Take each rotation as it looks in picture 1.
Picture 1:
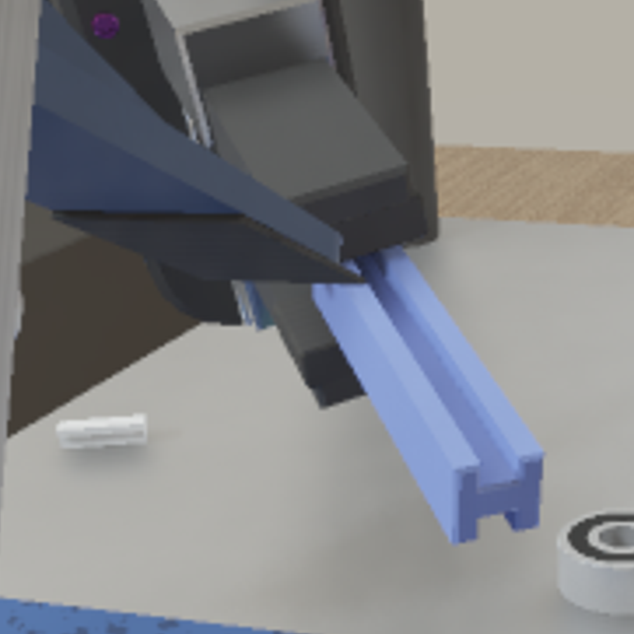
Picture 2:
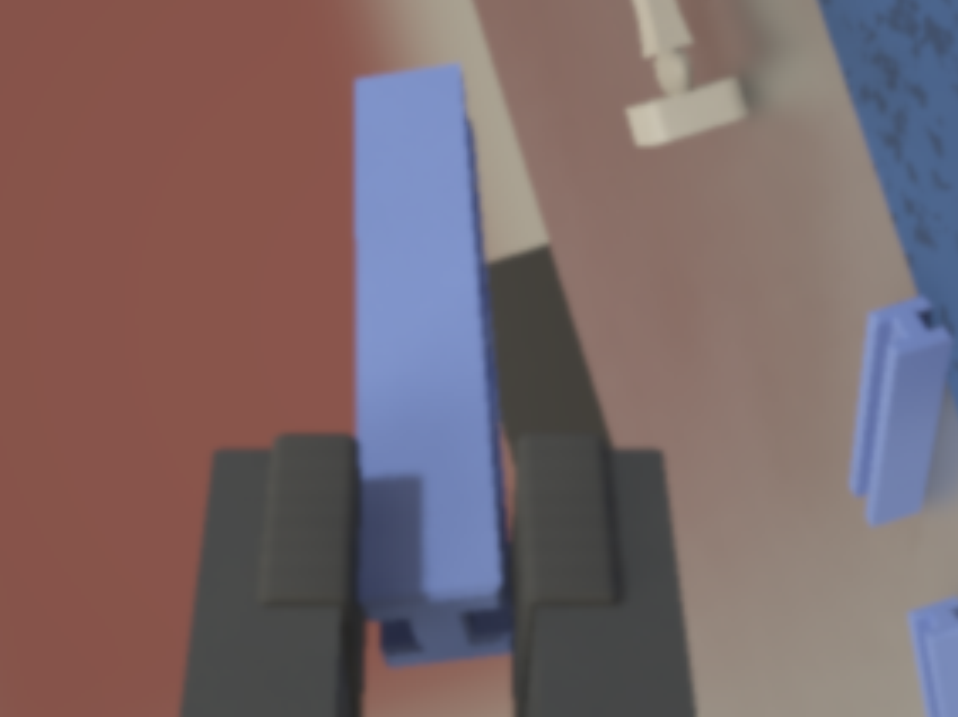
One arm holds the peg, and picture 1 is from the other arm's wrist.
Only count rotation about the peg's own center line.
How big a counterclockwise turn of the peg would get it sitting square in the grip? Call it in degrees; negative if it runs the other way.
10
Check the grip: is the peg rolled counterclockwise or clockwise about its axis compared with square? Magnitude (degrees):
10 degrees clockwise
